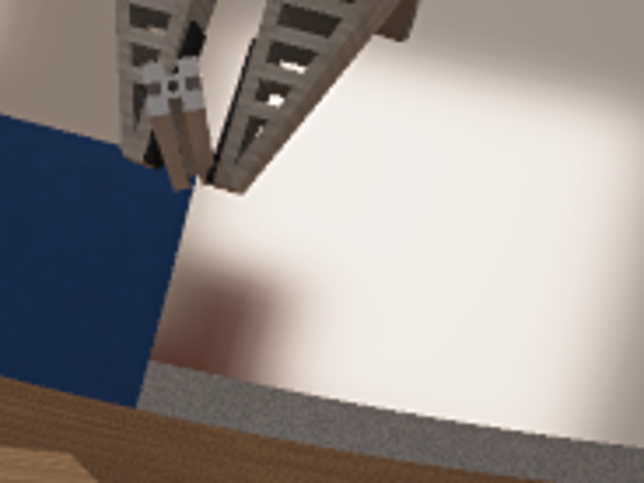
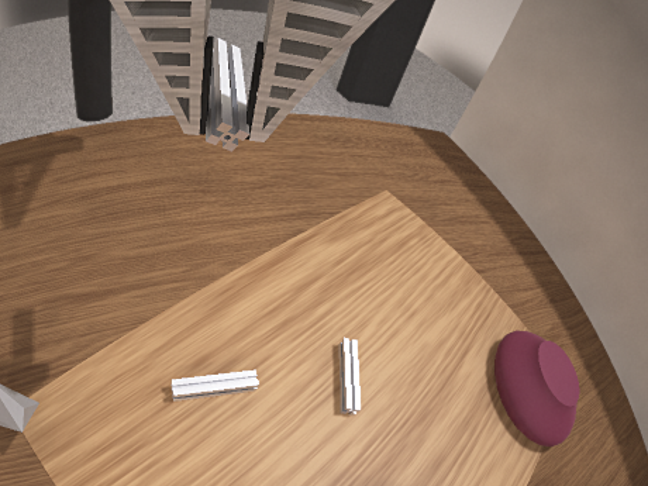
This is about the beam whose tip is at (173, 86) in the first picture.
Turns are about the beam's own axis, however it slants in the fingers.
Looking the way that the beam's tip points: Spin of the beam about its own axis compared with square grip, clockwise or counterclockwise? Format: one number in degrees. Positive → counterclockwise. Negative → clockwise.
-28

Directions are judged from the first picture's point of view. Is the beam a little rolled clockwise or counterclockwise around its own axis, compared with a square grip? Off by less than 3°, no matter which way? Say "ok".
counterclockwise
